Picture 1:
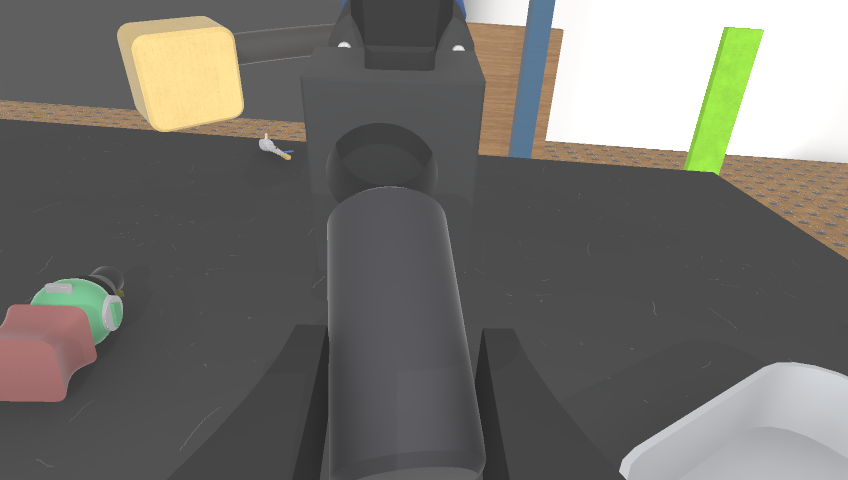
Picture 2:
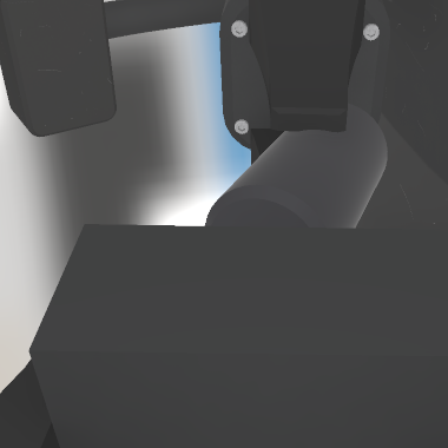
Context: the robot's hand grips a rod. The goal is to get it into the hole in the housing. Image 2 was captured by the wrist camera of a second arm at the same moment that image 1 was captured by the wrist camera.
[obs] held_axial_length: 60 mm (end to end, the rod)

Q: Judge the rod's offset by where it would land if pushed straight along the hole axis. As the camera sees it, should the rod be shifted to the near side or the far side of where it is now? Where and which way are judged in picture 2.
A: the near side
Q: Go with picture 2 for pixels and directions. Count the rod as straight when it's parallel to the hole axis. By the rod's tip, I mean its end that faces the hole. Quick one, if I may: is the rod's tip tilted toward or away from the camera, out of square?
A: Toward
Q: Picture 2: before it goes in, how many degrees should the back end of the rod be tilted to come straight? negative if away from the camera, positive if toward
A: +5°
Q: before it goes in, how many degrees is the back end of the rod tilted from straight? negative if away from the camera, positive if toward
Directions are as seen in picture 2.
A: -5°
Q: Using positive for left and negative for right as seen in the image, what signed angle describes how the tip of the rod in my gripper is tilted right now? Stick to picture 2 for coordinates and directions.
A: 19°
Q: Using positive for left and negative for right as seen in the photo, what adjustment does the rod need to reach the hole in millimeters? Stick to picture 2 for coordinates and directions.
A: +1.2 mm
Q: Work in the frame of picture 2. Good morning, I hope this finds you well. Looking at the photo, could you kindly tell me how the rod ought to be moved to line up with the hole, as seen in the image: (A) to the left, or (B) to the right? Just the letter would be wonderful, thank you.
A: A
